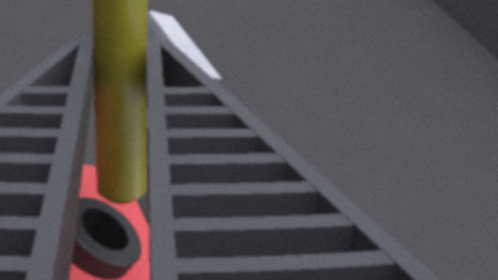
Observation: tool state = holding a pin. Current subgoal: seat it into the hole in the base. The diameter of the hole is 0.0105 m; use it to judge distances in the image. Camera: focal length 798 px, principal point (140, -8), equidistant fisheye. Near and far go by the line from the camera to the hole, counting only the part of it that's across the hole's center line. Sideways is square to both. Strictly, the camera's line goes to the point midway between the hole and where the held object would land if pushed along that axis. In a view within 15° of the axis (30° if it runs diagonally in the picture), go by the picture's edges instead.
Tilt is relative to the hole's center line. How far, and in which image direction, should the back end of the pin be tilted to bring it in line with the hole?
34° to the right

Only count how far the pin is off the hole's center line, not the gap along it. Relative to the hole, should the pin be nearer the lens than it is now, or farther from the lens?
Nearer

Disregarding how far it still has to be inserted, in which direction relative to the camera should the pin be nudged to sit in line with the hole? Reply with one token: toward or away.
toward
